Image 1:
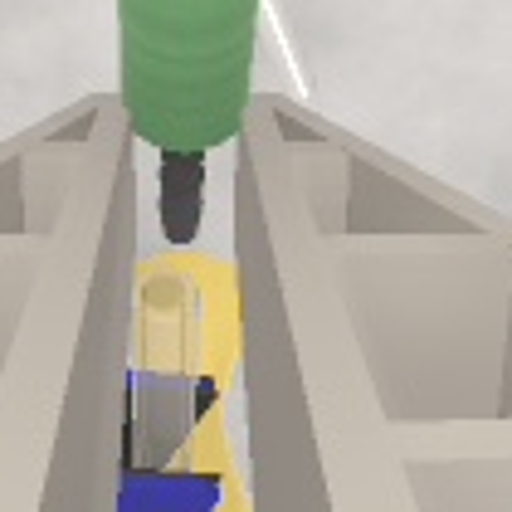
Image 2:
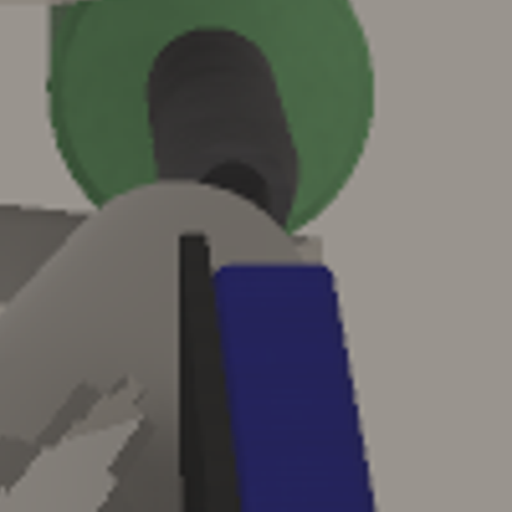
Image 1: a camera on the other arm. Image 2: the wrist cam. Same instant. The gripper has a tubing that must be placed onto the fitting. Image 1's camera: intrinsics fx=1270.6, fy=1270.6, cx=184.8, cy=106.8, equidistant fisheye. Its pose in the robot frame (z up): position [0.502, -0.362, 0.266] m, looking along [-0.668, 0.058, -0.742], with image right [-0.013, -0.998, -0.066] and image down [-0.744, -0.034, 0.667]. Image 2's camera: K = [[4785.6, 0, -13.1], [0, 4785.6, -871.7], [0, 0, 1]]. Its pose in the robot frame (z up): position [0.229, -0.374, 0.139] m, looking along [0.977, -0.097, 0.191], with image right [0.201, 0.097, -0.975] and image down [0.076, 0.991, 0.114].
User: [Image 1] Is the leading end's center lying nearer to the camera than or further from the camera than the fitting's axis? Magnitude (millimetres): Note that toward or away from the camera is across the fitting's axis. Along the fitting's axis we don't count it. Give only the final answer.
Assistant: 2.1 mm nearer
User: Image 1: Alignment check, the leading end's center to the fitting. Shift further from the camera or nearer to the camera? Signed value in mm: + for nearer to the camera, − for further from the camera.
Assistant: -2.1
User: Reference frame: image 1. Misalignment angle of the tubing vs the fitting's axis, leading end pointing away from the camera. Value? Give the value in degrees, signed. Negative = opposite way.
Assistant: +9.4
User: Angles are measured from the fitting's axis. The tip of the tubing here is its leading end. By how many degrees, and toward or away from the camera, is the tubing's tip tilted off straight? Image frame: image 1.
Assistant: 9.4 degrees, away from the camera.
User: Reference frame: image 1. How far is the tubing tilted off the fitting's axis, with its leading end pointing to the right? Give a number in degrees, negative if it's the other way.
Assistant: -0.6
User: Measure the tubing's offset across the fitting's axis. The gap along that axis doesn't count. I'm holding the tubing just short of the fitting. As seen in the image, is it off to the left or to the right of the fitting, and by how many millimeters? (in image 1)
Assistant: To the left, 1.7 mm
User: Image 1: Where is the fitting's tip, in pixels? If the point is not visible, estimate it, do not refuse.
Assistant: [180, 230]
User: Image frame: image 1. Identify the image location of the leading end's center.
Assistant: [164, 291]
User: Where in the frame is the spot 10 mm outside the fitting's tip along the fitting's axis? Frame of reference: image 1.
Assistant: [178, 273]
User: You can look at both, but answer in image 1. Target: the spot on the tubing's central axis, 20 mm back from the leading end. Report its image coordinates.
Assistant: [163, 383]
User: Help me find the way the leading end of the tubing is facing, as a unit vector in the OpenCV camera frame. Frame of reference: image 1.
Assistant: [0.01, -0.73, -0.68]
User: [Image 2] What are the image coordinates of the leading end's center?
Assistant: [183, 318]
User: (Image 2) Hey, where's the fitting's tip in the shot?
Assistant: [233, 199]
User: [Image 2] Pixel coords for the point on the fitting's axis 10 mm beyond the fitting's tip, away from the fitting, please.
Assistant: [244, 253]
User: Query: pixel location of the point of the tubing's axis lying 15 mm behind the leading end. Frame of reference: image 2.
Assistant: [111, 419]
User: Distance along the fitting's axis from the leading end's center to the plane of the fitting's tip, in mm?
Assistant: 11.0 mm
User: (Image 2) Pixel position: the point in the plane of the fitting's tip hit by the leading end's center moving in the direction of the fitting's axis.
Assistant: [175, 253]
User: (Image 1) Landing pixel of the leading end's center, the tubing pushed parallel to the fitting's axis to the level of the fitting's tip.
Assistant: [164, 245]
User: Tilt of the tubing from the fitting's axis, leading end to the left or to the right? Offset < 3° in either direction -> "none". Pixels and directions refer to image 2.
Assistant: right
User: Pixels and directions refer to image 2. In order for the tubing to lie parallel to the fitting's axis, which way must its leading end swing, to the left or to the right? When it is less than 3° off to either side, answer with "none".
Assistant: left
